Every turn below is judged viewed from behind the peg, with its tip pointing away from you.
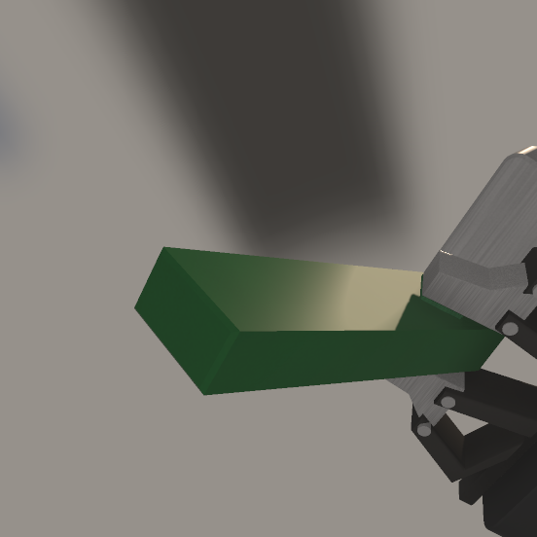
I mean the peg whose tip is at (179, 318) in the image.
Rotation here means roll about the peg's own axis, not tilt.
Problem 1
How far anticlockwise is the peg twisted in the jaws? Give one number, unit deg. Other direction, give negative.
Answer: -5
